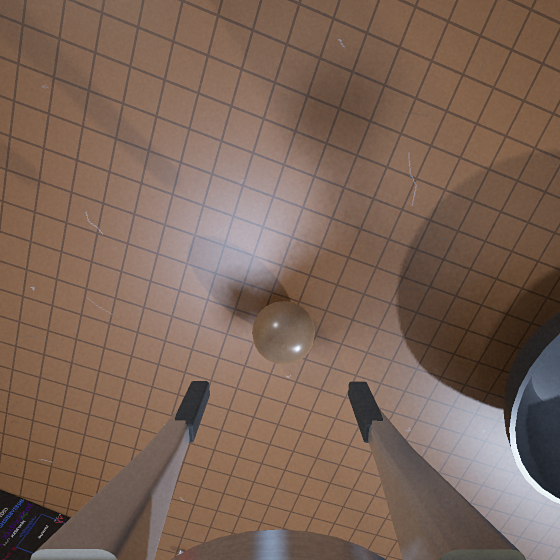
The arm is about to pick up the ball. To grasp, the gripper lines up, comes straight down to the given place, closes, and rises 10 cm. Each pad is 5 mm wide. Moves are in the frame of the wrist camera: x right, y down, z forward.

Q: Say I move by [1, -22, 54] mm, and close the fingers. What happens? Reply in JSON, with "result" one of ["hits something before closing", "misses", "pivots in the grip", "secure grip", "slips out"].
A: {"result": "secure grip"}
